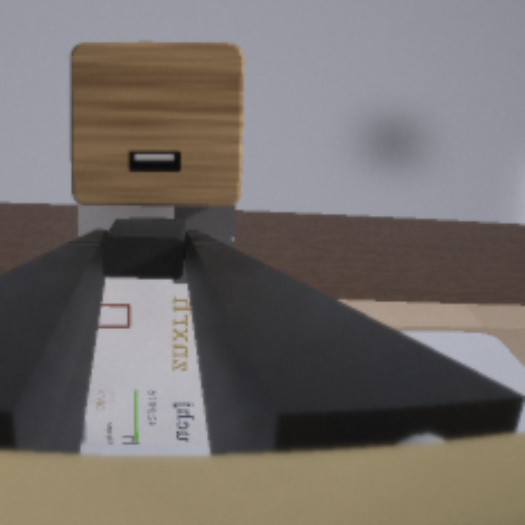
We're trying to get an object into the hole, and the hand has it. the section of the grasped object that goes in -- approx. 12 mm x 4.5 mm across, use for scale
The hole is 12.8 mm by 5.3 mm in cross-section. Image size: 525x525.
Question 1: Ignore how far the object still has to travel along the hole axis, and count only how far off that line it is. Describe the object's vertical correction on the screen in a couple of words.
Move it up

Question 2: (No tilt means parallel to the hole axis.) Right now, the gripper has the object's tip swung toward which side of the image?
Right

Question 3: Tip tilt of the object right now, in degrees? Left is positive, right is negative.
-3°
